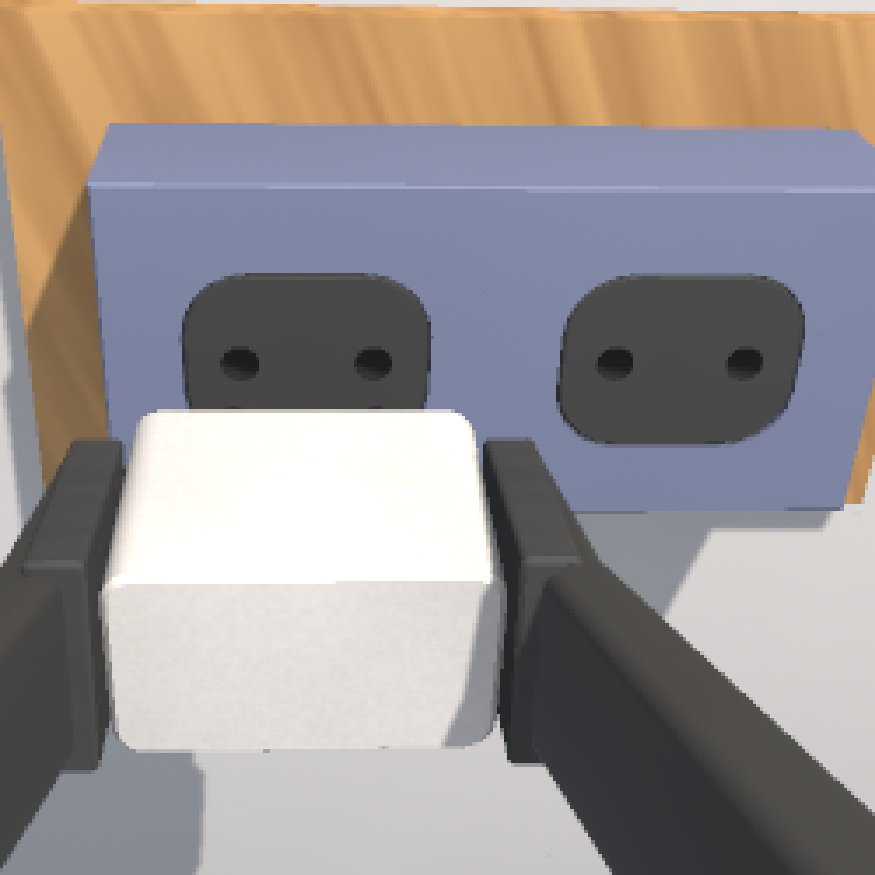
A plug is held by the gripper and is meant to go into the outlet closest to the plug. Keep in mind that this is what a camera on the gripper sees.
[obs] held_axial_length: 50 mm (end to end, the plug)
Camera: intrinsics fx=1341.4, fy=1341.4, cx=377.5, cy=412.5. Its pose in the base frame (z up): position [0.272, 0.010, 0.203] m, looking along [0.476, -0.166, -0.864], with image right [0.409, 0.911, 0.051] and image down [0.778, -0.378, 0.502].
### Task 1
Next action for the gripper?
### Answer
It's lined up and straight, so slide it straight in.

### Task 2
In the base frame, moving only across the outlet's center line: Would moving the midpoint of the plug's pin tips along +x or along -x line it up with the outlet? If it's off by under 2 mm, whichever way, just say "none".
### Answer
none

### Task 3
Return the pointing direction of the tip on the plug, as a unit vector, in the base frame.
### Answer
[0.00, 0.00, -1.00]

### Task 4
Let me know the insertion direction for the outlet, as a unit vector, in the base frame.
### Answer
[0.00, 0.00, -1.00]

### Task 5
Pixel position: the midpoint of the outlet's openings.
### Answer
[306, 364]

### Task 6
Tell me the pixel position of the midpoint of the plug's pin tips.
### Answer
[304, 418]

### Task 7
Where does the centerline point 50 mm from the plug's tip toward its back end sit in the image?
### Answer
[305, 668]

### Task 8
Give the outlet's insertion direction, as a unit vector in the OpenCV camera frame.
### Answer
[-0.05, -0.50, 0.86]

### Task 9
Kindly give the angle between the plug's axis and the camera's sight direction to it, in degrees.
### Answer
30.5°

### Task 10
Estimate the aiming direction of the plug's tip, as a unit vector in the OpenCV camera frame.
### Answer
[-0.05, -0.50, 0.86]

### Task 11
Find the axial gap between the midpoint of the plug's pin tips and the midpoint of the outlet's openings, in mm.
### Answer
15.0 mm

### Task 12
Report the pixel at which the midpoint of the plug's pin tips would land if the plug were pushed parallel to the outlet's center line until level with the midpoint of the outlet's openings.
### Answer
[304, 365]
